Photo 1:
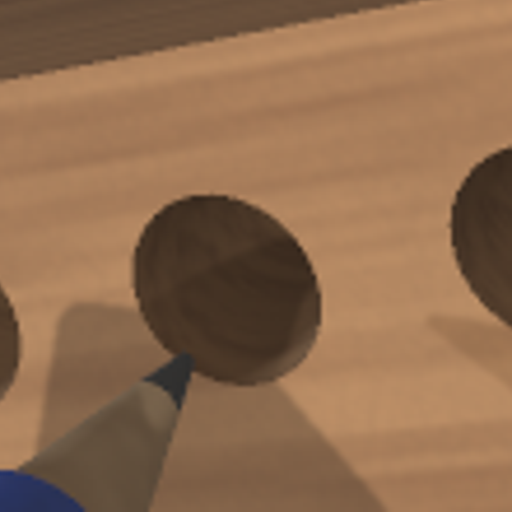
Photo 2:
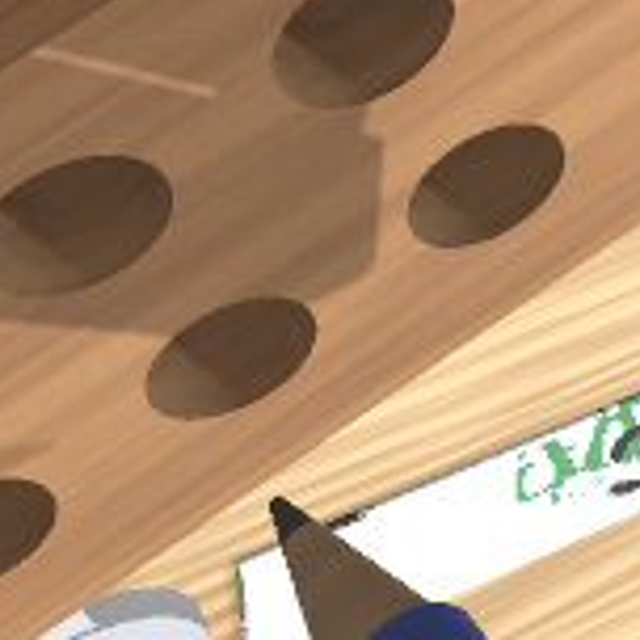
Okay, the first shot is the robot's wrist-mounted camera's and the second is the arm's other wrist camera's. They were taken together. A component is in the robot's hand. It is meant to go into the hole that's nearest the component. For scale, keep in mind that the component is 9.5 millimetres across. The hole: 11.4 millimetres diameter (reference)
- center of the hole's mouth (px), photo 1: (224, 289)
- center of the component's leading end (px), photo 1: (186, 360)
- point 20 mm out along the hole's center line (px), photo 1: (127, 434)
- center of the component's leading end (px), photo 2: (275, 502)
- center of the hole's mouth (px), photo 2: (232, 359)
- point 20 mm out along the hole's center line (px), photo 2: (335, 631)
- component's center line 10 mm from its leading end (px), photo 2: (350, 606)
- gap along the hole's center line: 0.0107 m
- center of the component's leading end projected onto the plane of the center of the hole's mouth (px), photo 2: (224, 364)
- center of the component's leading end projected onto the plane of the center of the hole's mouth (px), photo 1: (234, 288)
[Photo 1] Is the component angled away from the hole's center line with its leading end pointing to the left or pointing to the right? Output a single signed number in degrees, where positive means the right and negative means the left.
10
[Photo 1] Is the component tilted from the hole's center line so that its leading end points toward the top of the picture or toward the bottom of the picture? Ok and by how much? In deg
up, 15 deg
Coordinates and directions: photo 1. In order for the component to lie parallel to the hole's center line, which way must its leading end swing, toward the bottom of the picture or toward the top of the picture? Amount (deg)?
down, 15 deg
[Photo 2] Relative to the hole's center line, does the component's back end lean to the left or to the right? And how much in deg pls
right, 10 deg
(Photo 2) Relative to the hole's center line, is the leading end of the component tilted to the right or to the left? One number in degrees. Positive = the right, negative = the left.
-10
